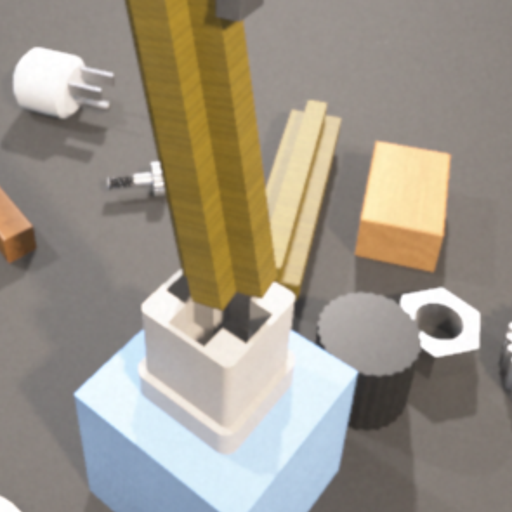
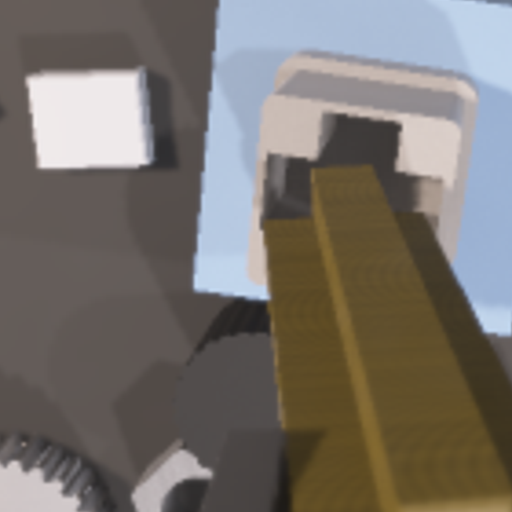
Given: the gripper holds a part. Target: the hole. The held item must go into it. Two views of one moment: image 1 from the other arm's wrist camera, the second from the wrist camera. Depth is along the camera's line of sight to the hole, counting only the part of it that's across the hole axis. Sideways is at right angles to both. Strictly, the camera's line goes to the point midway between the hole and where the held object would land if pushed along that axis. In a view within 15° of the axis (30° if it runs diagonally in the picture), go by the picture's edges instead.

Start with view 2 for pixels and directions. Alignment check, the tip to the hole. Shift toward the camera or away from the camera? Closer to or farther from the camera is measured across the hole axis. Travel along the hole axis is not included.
toward
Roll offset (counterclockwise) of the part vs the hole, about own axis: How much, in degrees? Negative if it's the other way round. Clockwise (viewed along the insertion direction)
9
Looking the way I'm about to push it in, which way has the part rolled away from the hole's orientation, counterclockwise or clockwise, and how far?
Counterclockwise, 9°.
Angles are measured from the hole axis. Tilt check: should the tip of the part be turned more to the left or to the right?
right
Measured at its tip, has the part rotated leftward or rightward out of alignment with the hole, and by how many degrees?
Leftward, 11°
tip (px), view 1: [229, 277]
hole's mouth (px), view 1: [218, 302]
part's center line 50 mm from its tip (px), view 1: [199, 102]
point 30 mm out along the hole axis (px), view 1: [219, 214]
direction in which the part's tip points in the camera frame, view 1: [0.17, 0.85, 0.51]
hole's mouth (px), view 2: [351, 204]
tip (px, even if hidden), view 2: [344, 243]
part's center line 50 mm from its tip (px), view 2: [383, 378]
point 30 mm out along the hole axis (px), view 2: [326, 262]
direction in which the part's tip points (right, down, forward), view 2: [-0.16, -0.33, 0.93]
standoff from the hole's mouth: 4.8 mm
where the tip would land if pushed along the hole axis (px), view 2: [348, 234]
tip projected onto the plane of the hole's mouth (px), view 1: [229, 290]
